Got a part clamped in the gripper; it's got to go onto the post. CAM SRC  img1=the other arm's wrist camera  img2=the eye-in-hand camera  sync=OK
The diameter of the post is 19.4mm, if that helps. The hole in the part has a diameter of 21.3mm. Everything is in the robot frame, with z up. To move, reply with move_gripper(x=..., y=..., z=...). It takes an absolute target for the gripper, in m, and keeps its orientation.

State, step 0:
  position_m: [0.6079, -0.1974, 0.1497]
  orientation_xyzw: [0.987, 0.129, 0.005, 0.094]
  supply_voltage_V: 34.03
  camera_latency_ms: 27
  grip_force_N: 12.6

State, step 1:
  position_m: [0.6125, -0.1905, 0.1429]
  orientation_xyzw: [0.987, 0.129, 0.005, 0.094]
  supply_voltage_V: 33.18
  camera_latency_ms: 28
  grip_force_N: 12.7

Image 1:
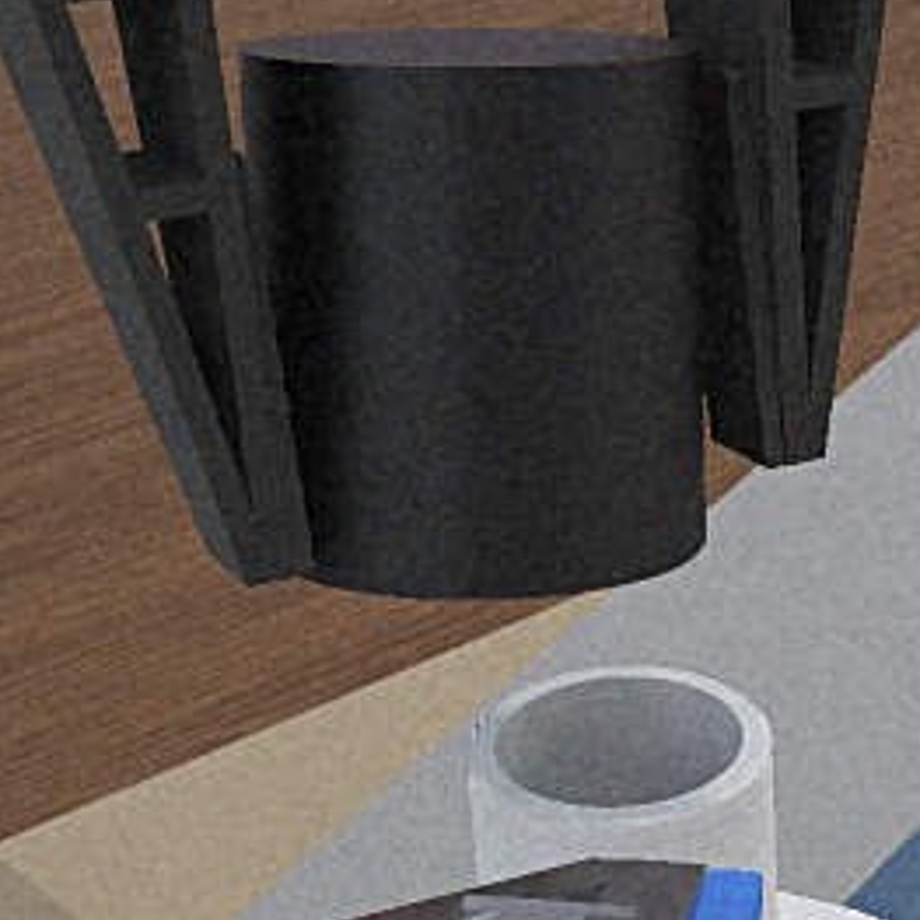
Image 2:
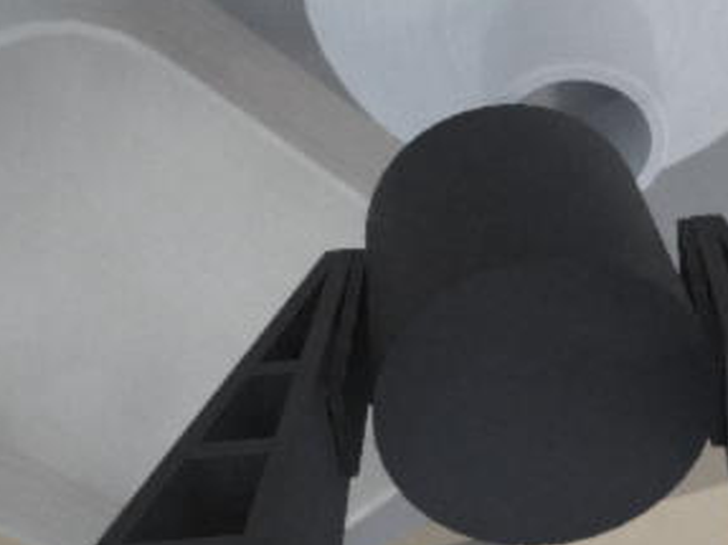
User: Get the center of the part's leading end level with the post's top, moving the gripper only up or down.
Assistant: move_gripper(x=0.6125, y=-0.1905, z=0.1279)
